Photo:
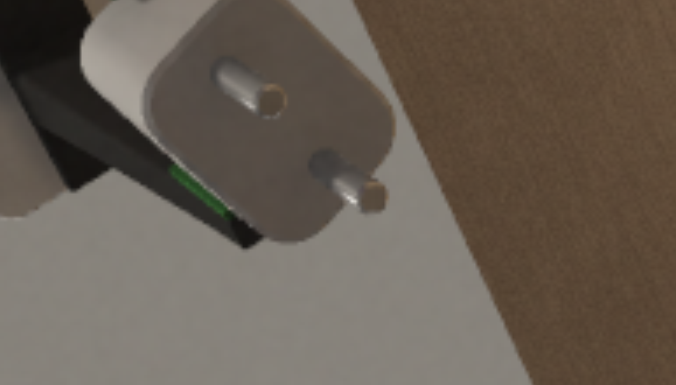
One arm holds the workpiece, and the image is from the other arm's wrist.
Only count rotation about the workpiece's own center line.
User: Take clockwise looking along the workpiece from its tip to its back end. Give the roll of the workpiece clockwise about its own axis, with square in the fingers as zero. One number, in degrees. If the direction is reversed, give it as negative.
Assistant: -18

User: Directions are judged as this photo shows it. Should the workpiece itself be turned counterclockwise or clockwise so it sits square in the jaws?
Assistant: Clockwise

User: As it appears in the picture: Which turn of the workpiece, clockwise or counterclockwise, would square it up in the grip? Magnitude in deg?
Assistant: Clockwise, 18°
